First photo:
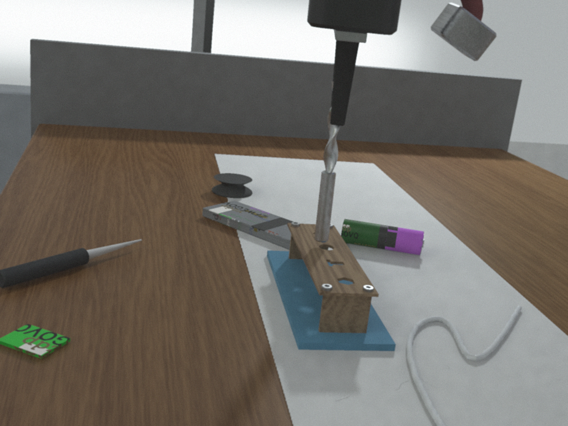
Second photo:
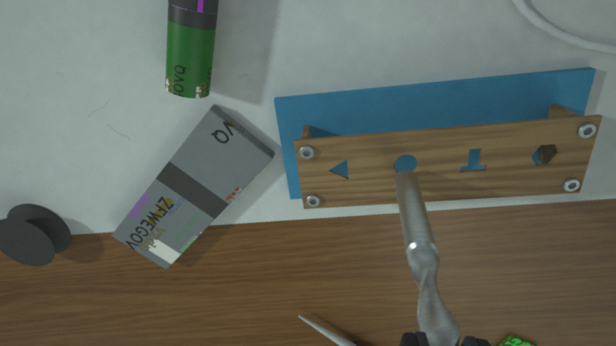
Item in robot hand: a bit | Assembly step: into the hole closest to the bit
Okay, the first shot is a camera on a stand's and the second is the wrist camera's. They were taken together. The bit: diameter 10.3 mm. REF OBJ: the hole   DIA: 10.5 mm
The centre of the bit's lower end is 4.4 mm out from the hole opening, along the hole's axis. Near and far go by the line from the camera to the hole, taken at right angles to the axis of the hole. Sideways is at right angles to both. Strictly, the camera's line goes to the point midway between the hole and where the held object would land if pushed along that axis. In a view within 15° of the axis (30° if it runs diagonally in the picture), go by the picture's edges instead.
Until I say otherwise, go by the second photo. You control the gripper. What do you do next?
Tilt the bit's back end 4 degrees to the right, pivoting on its leading end. Shift the bit 2 mm to the right and 4 mm nearer to the camera. Then guide it straight in.
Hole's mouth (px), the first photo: (326, 247)
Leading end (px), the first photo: (321, 240)
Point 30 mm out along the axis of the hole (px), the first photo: (331, 207)
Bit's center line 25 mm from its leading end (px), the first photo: (324, 207)
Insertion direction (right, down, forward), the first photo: [-0.10, 0.95, 0.31]
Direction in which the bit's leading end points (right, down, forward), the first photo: [-0.09, 0.97, 0.24]
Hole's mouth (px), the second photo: (406, 165)
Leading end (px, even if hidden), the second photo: (405, 178)
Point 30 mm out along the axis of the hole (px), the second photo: (420, 201)
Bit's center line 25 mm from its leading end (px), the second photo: (412, 209)
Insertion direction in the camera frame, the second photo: [0.07, -0.48, 0.87]
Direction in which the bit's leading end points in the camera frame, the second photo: [0.13, -0.48, 0.87]
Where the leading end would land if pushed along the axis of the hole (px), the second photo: (403, 173)
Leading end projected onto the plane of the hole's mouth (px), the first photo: (320, 246)
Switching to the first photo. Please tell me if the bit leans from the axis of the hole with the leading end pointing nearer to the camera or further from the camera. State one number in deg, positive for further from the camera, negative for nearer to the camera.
-4
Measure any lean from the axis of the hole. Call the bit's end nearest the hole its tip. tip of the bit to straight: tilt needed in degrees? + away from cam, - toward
+4°
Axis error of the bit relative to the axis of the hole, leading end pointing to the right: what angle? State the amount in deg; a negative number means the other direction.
1
